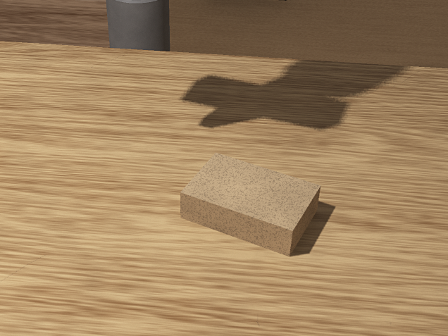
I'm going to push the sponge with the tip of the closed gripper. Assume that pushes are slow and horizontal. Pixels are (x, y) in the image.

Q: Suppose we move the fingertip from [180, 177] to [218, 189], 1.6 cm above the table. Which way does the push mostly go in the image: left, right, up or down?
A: right

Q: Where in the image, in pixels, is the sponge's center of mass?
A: [250, 201]

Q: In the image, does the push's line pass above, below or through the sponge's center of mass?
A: Through it

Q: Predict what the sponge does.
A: It slides along with almost no turn.
